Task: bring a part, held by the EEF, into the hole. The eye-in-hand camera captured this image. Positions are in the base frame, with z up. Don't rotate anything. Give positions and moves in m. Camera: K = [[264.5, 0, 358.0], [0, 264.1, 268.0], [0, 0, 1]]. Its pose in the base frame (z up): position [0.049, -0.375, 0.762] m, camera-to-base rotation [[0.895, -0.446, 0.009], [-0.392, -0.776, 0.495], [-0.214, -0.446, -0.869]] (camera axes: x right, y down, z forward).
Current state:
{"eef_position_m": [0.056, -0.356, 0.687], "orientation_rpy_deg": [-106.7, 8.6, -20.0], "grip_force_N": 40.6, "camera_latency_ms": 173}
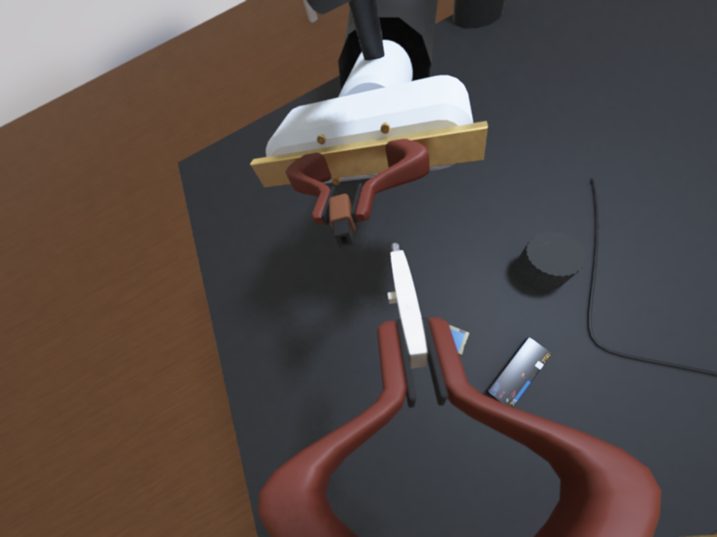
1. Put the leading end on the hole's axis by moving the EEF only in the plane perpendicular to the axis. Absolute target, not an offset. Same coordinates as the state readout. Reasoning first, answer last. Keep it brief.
Now at [0.056, -0.356, 0.687]
Move by [-0.018, 0.005, 0.001]
x: 0.056 - 0.018 = 0.038
y: -0.356 + 0.005 = -0.351
z: 0.687 + 0.001 = 0.688
So: [0.038, -0.351, 0.688]
